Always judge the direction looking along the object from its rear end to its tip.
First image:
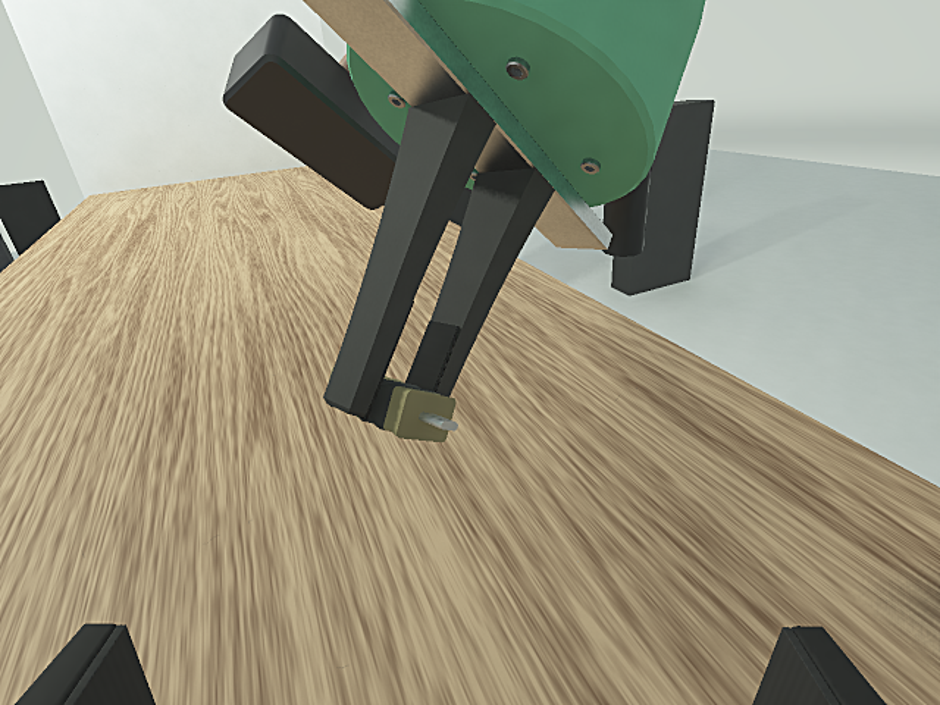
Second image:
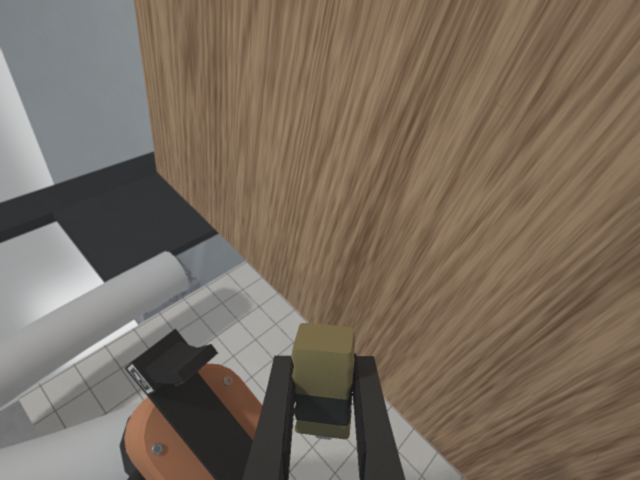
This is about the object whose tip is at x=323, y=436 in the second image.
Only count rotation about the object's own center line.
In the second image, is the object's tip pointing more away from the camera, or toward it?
Away
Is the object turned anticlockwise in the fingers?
No
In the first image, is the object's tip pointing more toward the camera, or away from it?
Toward
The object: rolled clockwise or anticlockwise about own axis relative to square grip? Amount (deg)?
Clockwise, 8°
